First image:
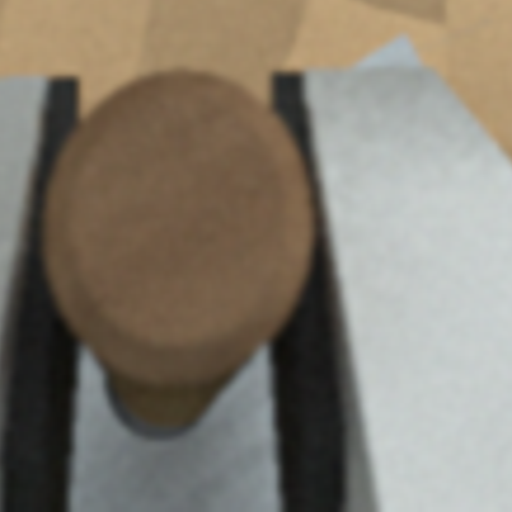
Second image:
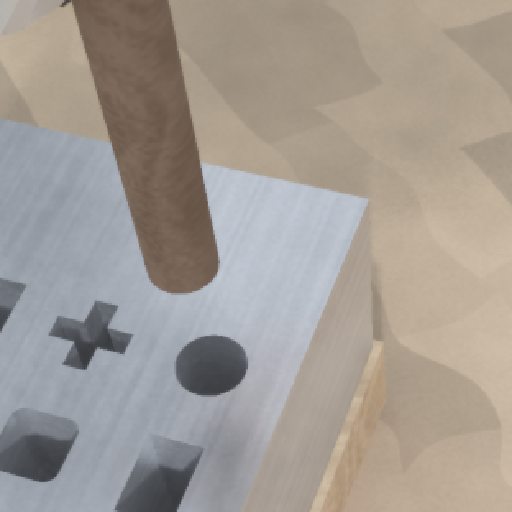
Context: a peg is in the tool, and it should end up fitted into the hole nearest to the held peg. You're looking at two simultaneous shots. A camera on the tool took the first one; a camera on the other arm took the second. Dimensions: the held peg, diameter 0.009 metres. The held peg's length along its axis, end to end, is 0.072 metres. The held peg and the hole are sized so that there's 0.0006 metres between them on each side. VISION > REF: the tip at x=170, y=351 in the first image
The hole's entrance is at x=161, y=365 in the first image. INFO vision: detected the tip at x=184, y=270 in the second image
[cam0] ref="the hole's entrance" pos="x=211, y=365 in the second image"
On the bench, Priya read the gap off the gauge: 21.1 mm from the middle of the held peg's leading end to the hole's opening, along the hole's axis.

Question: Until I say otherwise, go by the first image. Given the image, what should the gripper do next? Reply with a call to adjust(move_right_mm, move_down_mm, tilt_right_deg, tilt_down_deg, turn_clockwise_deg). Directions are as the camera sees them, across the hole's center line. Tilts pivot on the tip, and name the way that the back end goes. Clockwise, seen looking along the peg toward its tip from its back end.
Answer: adjust(-0.8, -0.1, 0, 0, 0)

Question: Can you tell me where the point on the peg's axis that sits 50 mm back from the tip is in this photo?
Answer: x=174, y=281

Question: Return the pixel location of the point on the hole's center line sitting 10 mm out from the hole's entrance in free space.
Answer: x=160, y=358

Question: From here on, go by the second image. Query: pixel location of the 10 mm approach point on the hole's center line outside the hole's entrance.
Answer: x=201, y=321

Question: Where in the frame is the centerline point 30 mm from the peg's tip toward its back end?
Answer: x=139, y=82

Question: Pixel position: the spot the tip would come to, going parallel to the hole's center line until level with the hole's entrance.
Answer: x=206, y=368

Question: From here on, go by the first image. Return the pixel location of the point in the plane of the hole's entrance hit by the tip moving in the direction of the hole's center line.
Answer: x=170, y=366

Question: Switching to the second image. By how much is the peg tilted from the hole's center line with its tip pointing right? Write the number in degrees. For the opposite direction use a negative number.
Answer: +0.4

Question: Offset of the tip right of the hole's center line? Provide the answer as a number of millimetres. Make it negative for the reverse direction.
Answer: -0.7

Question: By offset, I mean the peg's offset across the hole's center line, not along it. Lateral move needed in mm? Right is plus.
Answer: 0.7 mm
